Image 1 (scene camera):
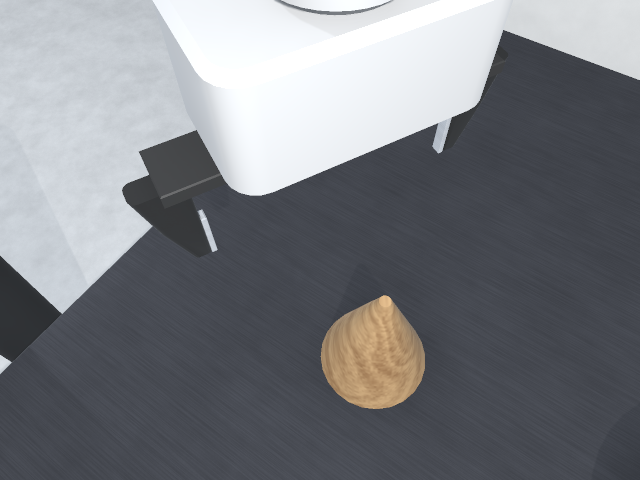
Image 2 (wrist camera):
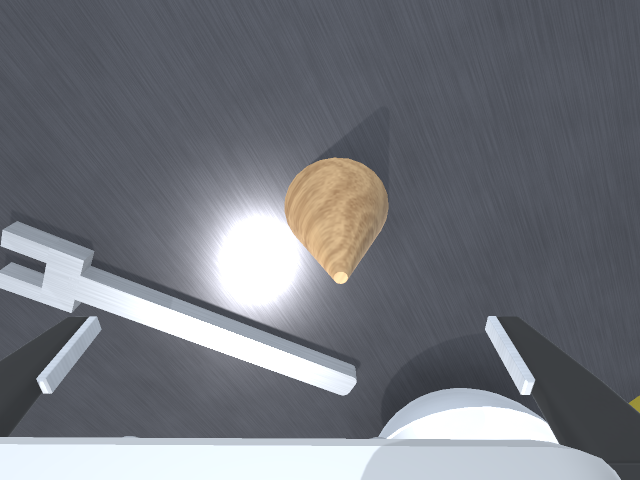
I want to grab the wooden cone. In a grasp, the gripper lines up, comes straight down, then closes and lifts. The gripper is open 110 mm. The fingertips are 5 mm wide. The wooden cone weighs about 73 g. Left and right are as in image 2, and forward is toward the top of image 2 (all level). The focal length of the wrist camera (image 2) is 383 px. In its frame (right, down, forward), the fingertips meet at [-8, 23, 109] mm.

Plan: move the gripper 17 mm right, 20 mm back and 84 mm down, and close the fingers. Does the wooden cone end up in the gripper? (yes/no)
no

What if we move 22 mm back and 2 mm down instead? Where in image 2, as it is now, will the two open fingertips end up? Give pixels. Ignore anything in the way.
[121, 371] and [469, 372]

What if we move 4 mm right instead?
[112, 322] and [498, 322]

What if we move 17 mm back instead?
[114, 365] and [474, 365]

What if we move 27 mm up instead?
[36, 402] and [532, 404]

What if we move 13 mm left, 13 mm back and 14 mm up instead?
[39, 393] and [445, 394]

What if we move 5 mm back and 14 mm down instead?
[126, 305] and [466, 305]
